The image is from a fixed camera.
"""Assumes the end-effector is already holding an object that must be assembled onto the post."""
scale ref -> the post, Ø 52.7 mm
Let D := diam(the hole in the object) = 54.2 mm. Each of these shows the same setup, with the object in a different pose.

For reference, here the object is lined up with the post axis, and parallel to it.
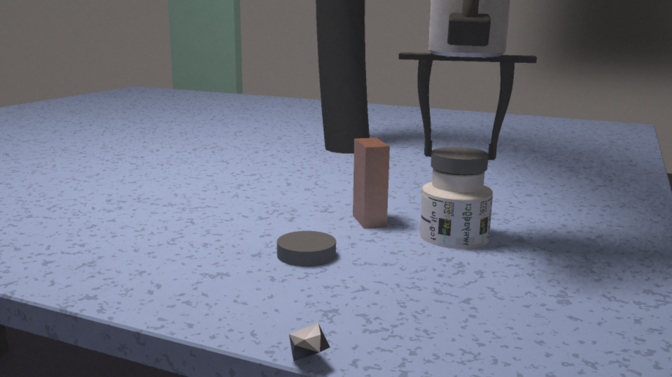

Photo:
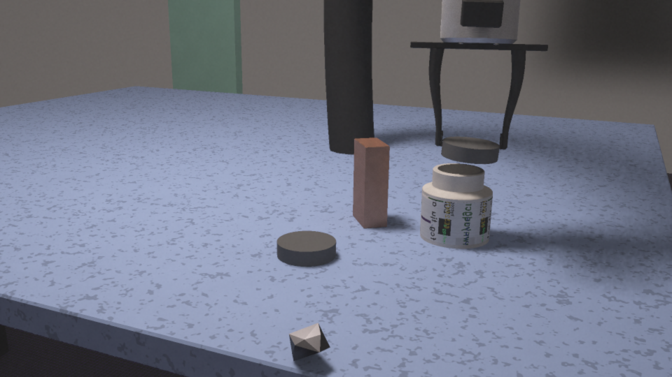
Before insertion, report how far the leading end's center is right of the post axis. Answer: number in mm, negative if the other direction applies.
+10
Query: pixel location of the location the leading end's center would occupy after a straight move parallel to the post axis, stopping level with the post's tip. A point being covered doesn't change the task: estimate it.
(468, 169)
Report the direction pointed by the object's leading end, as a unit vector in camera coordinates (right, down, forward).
[-0.07, 0.96, 0.29]
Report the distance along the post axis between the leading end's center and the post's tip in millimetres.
13 mm

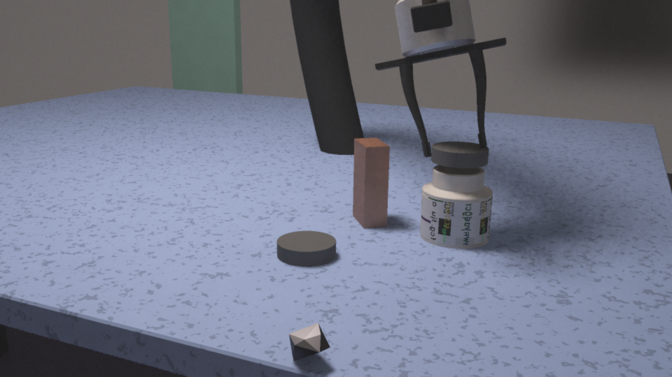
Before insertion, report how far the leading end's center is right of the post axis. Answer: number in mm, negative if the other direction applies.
0
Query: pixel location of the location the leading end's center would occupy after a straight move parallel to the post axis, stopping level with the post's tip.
(458, 169)
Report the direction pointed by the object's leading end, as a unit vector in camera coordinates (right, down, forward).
[-0.01, 0.96, 0.28]
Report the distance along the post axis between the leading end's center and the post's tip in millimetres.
8 mm
